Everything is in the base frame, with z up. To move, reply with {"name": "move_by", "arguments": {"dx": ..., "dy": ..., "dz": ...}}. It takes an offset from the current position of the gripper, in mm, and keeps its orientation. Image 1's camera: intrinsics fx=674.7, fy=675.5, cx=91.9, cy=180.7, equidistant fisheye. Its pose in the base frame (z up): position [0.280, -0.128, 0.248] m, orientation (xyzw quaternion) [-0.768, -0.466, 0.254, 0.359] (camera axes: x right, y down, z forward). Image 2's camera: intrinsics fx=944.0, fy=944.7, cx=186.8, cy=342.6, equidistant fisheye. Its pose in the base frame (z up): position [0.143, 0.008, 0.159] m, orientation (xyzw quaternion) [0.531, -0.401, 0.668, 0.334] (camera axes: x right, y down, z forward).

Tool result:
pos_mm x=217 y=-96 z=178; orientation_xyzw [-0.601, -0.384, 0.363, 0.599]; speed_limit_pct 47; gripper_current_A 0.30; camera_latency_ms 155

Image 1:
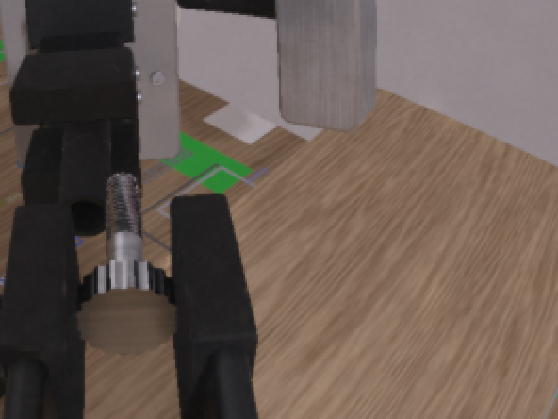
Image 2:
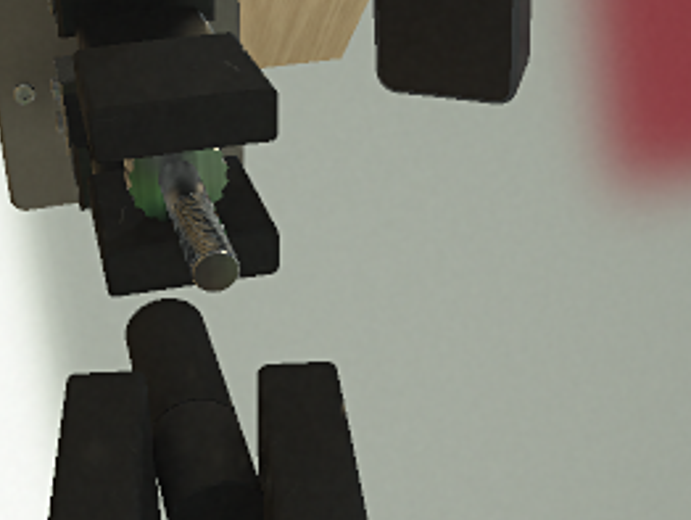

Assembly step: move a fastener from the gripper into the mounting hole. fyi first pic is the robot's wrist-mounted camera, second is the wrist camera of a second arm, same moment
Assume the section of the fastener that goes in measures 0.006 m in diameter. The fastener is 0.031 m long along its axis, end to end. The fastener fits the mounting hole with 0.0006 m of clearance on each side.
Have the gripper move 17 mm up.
{"name": "move_by", "arguments": {"dx": 0, "dy": 0, "dz": 17}}
